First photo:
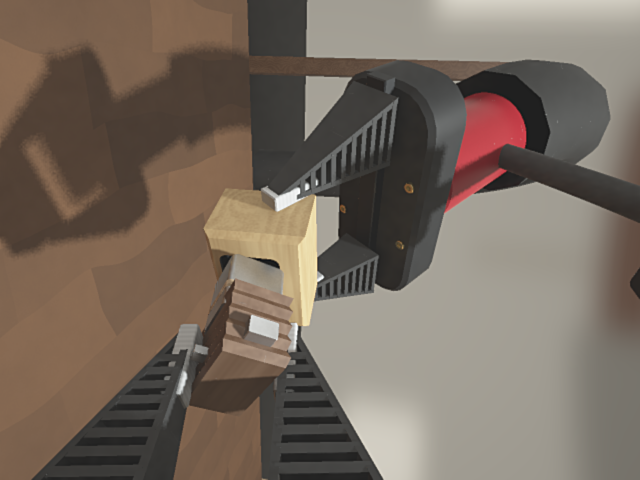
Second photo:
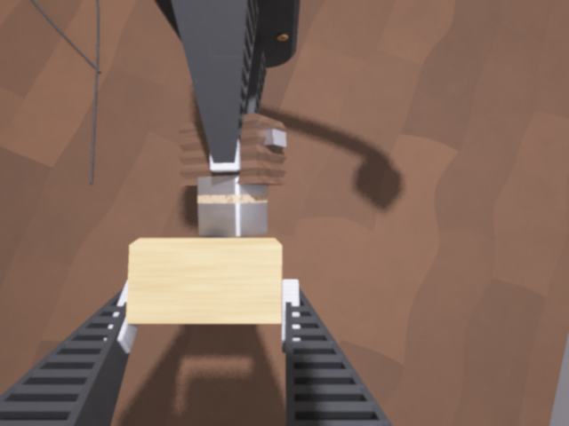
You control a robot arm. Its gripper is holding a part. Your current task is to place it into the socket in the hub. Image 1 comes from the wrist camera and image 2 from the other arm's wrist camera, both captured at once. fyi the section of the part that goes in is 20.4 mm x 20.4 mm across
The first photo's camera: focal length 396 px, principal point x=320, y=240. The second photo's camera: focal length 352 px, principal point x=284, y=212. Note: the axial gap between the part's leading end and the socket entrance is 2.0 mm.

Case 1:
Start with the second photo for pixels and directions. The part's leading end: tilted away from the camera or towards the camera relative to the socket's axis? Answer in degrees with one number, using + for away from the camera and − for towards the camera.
8.2
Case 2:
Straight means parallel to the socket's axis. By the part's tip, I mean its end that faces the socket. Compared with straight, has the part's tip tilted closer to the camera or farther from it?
Farther from the camera.
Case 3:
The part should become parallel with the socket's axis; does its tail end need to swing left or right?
right
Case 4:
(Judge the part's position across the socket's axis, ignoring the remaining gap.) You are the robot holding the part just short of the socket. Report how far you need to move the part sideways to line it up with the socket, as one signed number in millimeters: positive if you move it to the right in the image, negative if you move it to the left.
-3 mm
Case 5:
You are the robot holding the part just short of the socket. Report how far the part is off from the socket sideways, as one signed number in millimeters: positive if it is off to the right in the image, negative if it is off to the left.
+3 mm
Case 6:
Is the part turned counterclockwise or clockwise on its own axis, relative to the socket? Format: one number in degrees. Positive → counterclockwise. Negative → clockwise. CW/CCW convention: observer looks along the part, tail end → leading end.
-29.9
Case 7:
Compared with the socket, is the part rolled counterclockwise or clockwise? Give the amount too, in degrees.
clockwise, 29.9 deg
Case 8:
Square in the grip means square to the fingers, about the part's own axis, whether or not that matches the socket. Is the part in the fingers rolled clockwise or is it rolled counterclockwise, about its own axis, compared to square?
clockwise
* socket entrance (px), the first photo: x=252, y=278
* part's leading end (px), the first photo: x=249, y=277
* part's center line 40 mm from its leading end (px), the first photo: x=233, y=375
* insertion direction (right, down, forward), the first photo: [0.13, -0.66, 0.74]
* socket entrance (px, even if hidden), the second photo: x=227, y=240
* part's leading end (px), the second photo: x=233, y=235
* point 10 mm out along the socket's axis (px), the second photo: x=227, y=214
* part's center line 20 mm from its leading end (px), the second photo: x=233, y=184
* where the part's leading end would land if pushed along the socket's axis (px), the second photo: x=233, y=240
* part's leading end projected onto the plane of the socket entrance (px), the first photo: x=251, y=273
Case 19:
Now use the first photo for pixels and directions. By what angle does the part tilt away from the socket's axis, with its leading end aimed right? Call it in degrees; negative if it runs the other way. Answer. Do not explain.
-8.1
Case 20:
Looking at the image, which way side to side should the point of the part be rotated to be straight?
Right
